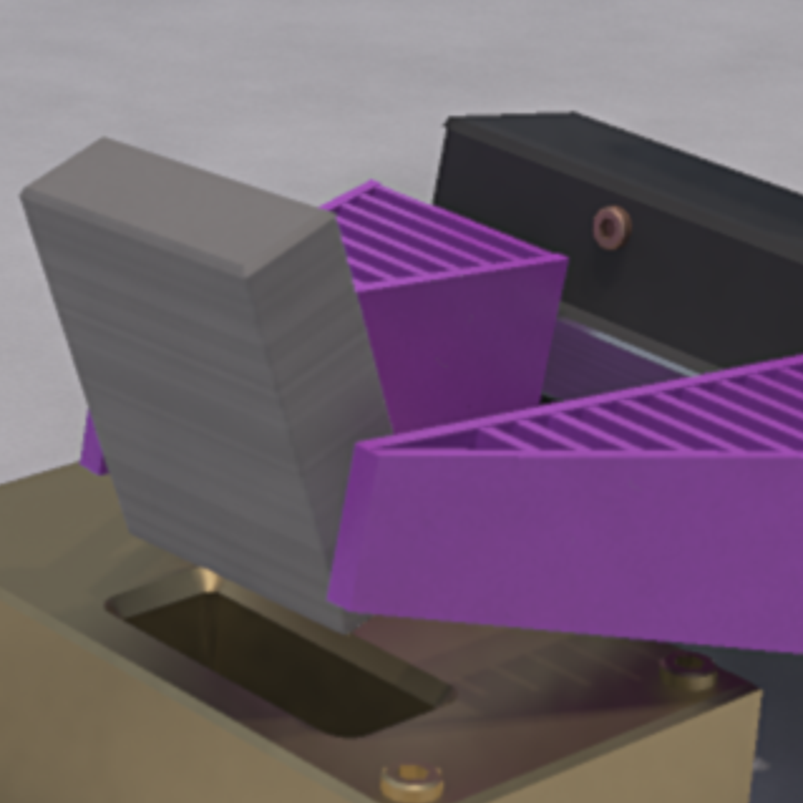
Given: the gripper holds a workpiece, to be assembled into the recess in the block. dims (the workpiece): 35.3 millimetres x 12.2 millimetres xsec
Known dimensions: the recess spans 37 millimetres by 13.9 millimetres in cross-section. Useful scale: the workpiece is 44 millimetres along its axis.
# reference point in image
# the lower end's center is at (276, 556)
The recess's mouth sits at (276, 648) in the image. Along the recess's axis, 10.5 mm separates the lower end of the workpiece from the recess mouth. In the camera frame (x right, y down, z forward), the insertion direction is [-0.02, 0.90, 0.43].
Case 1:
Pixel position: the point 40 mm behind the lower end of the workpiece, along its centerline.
(180, 233)
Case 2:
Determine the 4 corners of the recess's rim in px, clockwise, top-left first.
(116, 604), (213, 572), (444, 694), (345, 732)
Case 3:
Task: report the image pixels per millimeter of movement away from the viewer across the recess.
4.2
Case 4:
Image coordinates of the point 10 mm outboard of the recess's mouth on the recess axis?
(280, 562)
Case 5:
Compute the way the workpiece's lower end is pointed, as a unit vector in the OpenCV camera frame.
[0.26, 0.79, 0.56]
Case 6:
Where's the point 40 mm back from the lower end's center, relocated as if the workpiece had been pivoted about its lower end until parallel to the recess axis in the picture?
(292, 192)
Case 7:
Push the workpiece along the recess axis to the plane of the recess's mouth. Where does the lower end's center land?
(272, 646)
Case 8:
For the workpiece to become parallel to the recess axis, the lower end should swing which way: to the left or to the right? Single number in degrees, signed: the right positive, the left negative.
-16
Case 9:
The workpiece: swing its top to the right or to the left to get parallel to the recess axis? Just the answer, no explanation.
right
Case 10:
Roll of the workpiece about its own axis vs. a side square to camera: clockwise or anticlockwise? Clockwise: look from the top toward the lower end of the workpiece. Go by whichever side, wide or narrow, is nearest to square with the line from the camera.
anticlockwise
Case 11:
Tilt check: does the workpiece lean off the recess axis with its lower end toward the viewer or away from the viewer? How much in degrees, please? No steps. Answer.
away, 11°
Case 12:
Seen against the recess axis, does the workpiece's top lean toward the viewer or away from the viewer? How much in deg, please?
toward, 11°
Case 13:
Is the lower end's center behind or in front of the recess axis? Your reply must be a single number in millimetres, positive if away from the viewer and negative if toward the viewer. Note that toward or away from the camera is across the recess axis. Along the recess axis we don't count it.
0.4
